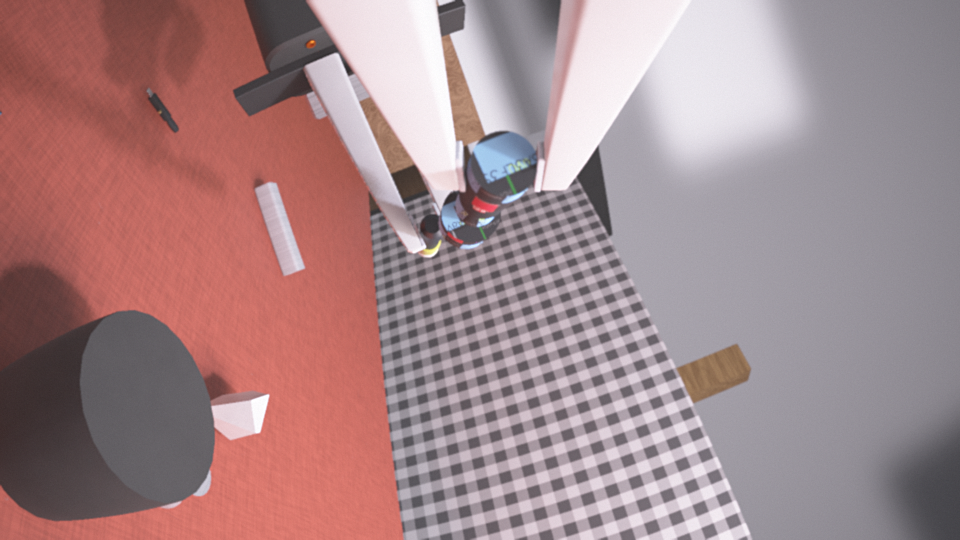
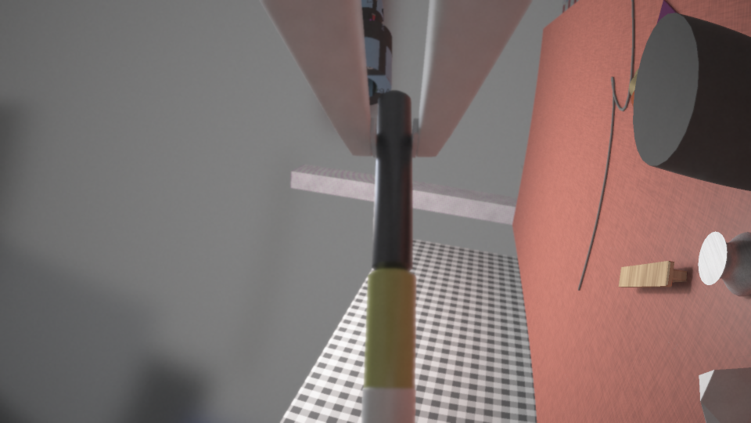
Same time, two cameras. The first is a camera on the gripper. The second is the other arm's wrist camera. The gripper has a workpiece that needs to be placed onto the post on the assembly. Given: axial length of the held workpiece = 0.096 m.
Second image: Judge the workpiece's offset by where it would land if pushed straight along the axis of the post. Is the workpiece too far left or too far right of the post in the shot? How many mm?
Left, 11 mm
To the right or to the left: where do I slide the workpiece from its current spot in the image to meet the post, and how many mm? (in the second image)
To the right, 11 mm
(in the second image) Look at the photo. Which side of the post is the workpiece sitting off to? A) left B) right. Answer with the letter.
A
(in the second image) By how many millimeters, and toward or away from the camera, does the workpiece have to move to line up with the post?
5 mm toward the camera.
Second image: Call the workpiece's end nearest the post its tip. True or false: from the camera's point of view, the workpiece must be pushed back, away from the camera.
False
